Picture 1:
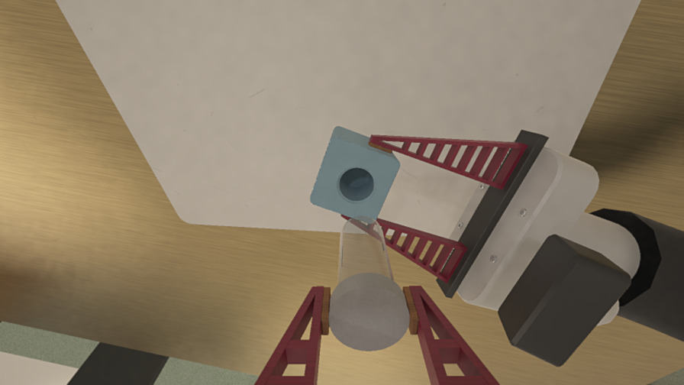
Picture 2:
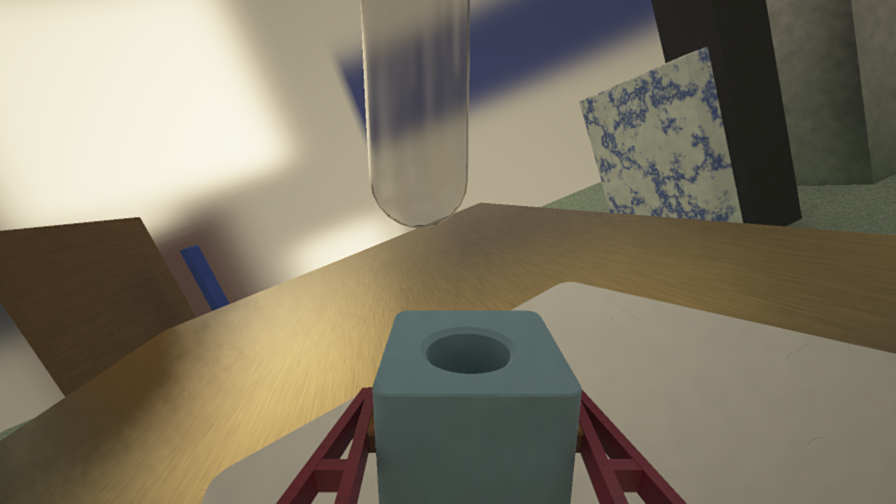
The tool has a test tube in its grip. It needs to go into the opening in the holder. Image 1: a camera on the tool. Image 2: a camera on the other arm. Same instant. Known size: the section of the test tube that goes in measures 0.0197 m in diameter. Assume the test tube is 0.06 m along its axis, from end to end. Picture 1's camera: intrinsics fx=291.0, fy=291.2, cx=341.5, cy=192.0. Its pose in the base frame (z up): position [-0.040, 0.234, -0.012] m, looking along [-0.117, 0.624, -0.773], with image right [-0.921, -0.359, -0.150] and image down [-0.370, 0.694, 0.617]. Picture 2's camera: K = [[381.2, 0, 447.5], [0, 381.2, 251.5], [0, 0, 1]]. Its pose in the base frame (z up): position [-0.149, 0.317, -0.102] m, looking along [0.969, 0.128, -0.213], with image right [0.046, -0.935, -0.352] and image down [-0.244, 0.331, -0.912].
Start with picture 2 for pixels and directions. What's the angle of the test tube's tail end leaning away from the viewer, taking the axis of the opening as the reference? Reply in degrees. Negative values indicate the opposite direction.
0.5
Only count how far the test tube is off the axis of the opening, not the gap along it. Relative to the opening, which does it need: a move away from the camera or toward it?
away
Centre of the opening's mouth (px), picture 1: (356, 185)
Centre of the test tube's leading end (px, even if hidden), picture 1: (360, 227)
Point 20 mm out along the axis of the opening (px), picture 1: (358, 197)
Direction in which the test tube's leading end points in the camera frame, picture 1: [0.02, -0.33, 0.94]
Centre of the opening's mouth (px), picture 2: (468, 347)
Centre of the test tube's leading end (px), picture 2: (420, 226)
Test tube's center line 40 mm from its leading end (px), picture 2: (415, 9)
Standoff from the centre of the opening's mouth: 0.030 m
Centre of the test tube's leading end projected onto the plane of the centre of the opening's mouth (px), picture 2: (422, 358)
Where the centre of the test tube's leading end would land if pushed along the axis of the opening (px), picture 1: (358, 204)
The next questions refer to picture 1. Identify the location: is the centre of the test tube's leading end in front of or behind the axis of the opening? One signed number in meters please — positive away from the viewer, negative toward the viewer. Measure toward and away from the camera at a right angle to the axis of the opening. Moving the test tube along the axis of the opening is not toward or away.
0.012
